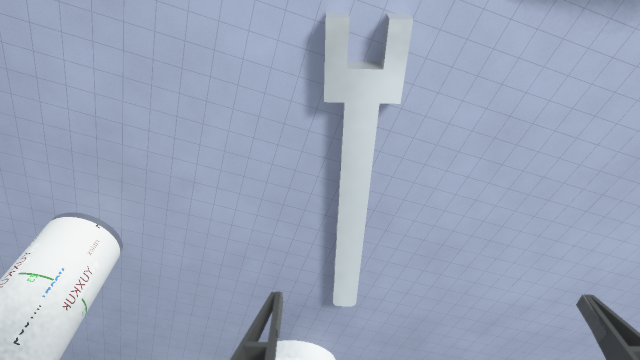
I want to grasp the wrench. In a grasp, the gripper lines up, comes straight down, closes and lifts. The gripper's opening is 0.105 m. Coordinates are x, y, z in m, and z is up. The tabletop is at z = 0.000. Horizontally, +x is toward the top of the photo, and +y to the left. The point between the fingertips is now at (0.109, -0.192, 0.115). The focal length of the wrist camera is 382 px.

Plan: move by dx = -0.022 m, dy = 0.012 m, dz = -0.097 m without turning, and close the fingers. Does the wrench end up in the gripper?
No

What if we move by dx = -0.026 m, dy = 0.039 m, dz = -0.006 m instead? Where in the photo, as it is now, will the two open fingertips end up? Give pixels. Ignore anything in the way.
(194, 320) and (448, 323)

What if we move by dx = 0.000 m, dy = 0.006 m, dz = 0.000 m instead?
(265, 295) and (560, 298)

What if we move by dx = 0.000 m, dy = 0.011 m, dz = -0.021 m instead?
(261, 252) and (524, 254)

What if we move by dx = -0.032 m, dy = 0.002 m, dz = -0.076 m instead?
(294, 219) and (480, 220)

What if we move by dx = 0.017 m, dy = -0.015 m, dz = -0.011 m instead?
(325, 241) and (625, 243)

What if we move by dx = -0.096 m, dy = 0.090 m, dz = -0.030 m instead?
(141, 353) and (323, 356)

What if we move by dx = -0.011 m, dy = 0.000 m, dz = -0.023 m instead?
(289, 267) and (539, 269)
